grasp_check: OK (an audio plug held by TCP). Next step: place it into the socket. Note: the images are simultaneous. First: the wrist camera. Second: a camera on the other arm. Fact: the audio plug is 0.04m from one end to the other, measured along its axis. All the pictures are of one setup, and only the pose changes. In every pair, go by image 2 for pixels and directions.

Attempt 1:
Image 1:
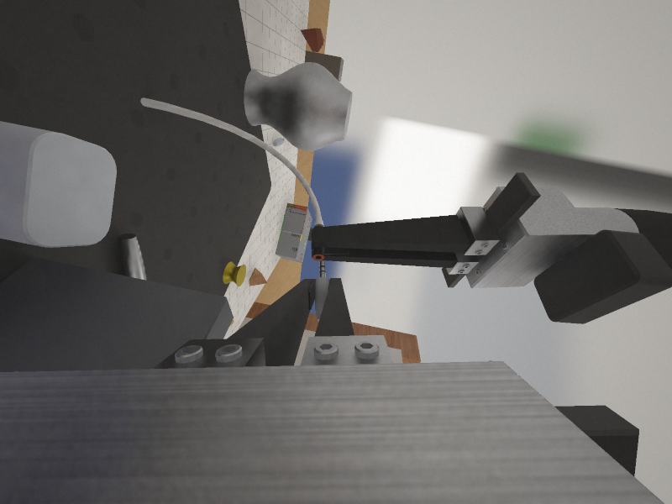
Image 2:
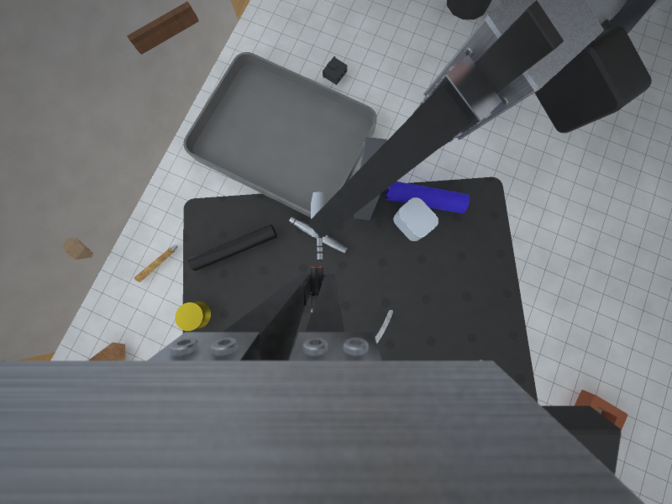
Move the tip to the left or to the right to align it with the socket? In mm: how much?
1.9 mm left

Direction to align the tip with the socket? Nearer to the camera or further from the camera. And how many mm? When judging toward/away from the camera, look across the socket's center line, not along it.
2.8 mm further

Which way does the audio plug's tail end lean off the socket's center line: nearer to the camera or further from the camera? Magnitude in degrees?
1 degree nearer

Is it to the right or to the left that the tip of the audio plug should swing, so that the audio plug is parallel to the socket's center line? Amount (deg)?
1 degree left

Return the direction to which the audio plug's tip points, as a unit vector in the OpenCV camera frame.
[0.02, 1.00, 0.08]

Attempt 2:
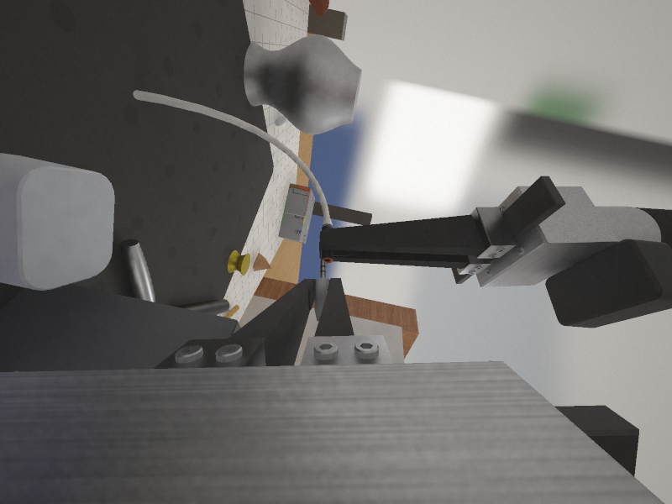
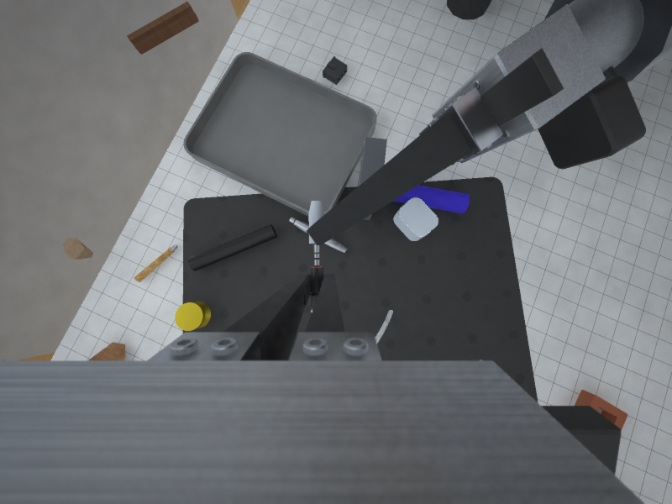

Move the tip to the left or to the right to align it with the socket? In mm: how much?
0.1 mm left

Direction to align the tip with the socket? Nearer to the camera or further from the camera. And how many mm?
2.6 mm nearer

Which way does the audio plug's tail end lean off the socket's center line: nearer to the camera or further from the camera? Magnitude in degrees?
0 degrees

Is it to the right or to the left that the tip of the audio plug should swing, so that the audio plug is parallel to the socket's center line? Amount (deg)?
0 degrees

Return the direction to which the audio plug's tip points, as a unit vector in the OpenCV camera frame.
[0.00, 1.00, 0.07]

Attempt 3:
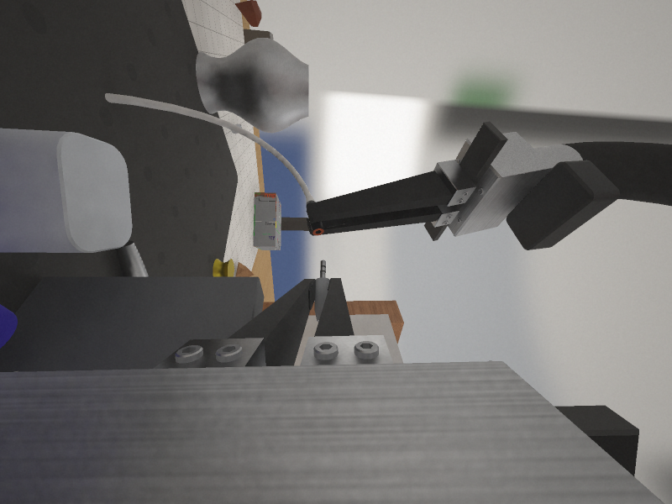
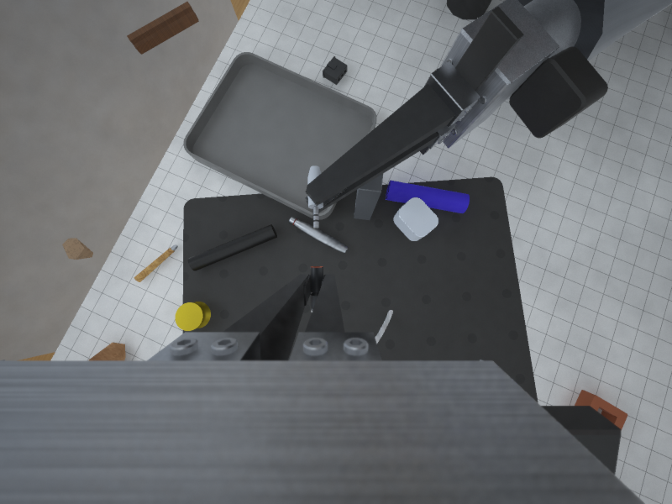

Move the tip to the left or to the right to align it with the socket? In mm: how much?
0.3 mm right

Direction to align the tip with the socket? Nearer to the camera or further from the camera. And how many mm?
1.8 mm nearer

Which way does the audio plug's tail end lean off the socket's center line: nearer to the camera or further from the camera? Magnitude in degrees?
13 degrees further

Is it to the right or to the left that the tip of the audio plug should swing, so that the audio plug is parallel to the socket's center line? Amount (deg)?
1 degree left

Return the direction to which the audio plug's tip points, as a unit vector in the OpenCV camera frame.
[0.03, 0.99, -0.16]

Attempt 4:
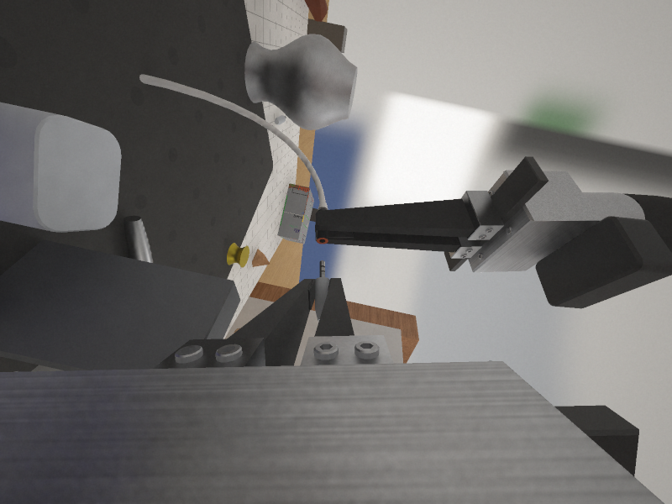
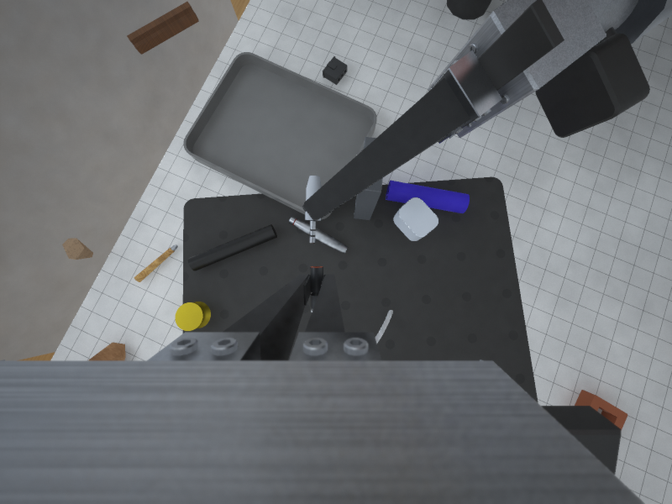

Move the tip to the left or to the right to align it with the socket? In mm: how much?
2.7 mm right

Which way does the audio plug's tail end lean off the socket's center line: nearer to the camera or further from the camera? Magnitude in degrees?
2 degrees nearer

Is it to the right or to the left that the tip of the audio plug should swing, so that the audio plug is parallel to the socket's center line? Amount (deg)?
2 degrees right

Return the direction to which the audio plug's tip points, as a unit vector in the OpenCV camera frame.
[-0.05, 0.99, 0.09]

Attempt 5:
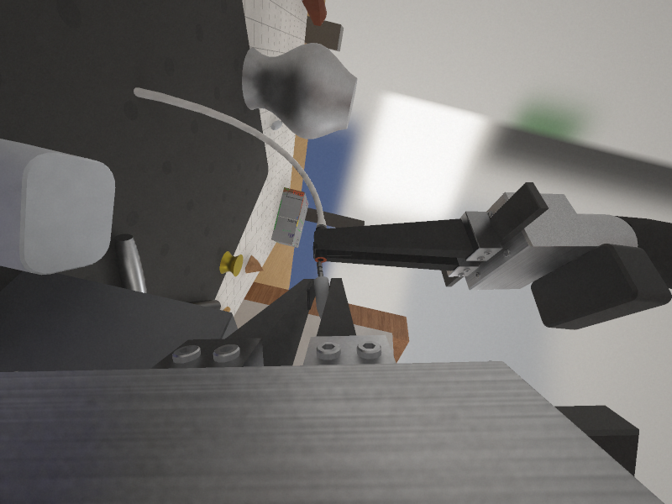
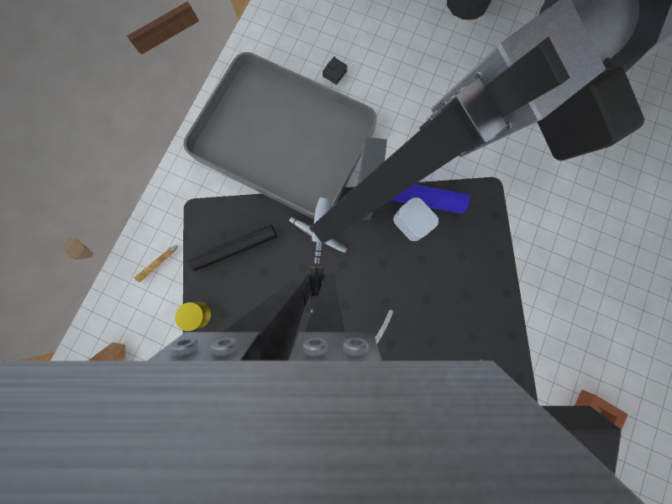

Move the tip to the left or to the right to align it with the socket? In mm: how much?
0.1 mm right

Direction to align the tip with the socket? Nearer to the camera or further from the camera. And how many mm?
1.1 mm nearer

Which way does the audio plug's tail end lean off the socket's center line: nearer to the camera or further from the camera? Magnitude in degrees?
7 degrees nearer

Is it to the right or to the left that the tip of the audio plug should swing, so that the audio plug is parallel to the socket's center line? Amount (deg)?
7 degrees right

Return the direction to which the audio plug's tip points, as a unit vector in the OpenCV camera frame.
[-0.14, 0.97, 0.18]

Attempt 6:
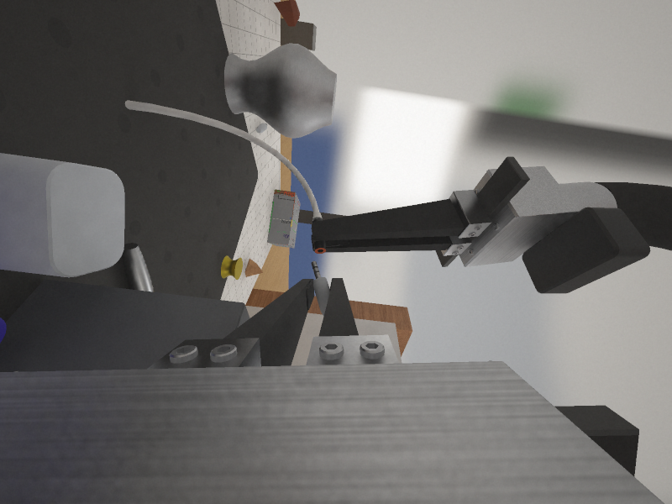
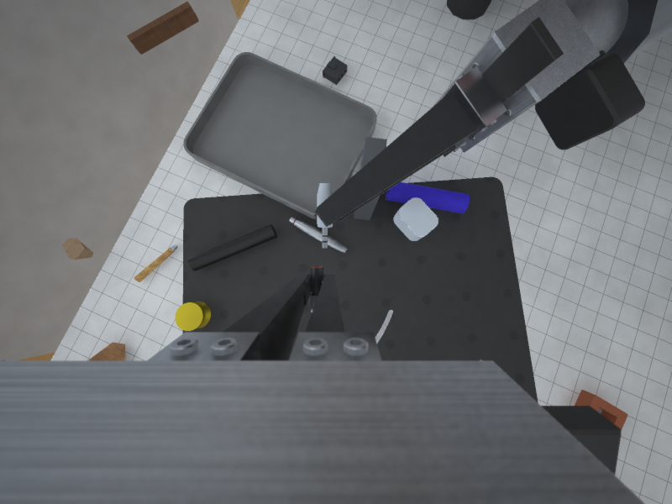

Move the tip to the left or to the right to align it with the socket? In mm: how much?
5.0 mm left

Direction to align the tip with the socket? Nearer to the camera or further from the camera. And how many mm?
5.1 mm nearer

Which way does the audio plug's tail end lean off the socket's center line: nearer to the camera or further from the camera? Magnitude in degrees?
11 degrees nearer

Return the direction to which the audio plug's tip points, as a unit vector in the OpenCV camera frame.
[-0.02, 0.96, 0.26]
